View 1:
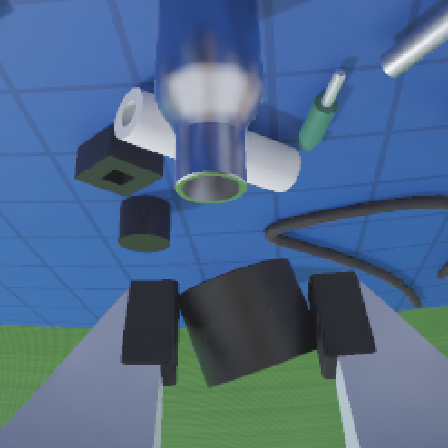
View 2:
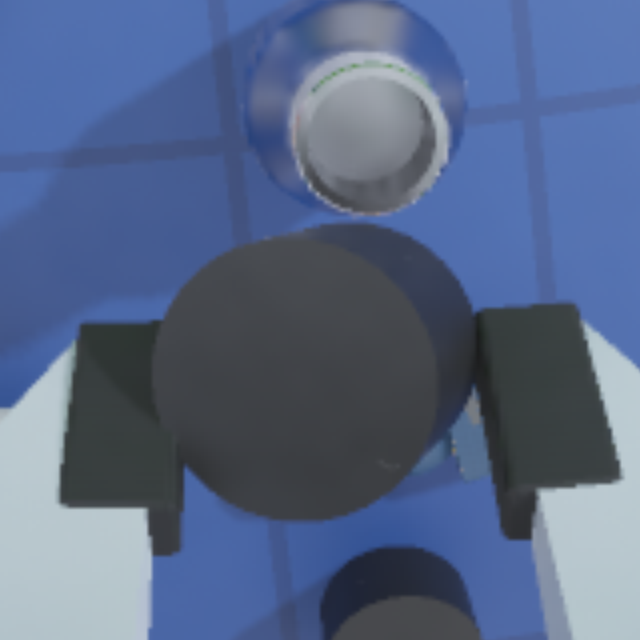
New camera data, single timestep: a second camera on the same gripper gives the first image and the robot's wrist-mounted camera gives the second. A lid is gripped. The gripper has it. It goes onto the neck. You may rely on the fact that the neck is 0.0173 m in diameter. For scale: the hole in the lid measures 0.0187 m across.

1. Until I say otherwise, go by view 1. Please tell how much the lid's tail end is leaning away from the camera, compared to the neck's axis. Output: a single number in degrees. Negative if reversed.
8.6

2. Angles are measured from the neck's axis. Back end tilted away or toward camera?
away

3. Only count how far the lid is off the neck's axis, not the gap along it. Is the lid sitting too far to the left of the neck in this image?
No

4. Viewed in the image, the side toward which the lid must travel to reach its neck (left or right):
Left

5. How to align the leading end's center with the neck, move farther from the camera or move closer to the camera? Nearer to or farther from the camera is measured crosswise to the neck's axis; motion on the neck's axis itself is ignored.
Farther

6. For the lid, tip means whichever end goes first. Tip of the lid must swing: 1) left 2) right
2

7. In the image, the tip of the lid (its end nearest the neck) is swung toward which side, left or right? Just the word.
left
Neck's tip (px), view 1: (211,189)
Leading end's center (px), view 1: (232,280)
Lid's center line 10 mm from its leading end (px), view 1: (250,326)
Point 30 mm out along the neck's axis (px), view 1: (213,309)
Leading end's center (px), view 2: (352,347)
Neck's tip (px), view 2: (371,140)
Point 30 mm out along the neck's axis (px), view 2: (396,190)
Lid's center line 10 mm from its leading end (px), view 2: (322,364)
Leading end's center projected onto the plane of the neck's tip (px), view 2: (337,274)
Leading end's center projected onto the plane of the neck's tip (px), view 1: (228,158)
